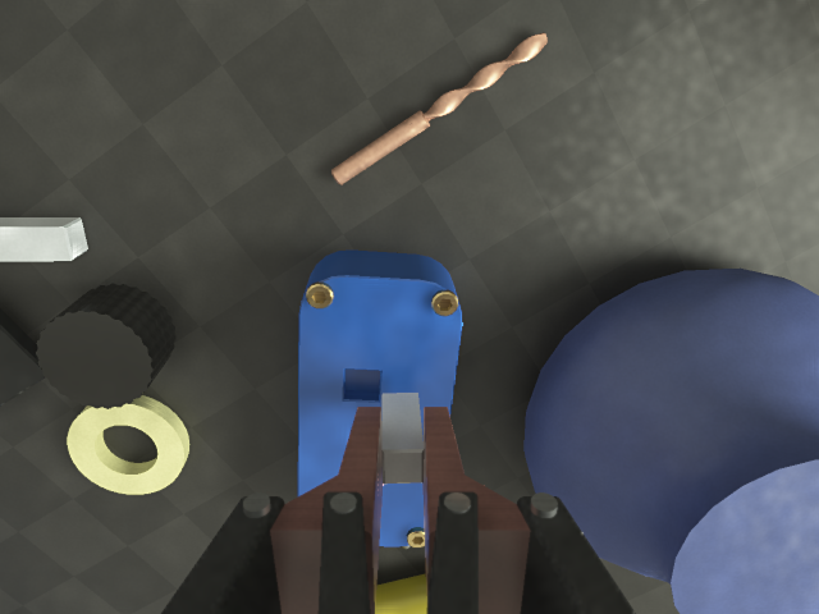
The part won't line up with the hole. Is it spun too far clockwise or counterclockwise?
It's spun 5° too far counterclockwise.
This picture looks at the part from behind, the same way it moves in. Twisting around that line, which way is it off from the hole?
Counterclockwise.
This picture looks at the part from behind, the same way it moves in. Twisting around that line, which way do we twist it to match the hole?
Clockwise.
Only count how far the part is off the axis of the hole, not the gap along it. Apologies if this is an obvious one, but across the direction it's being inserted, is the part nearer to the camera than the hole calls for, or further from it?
further
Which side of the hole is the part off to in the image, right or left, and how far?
Right, 10.4 mm
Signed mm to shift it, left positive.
10.4 mm
